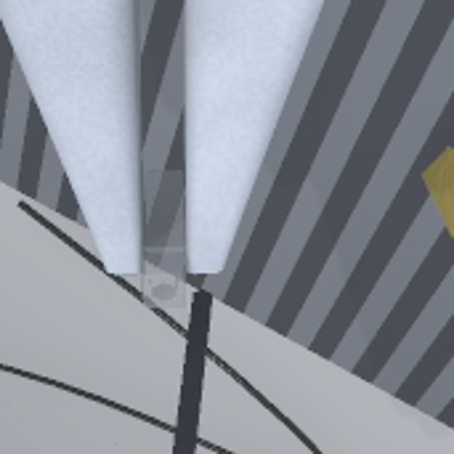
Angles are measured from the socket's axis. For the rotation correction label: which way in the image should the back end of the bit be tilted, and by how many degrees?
Right, 6°
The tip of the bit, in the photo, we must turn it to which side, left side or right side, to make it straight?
left
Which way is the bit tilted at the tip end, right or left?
Right
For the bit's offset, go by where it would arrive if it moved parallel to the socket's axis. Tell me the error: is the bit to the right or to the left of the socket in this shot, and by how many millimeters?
To the right, 7 millimeters
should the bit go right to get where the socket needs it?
no
